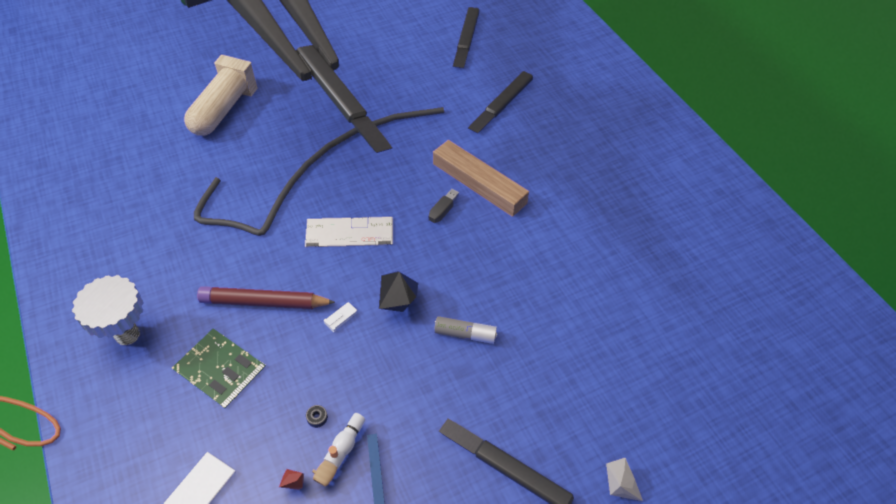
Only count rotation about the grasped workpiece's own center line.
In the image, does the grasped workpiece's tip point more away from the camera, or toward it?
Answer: Toward
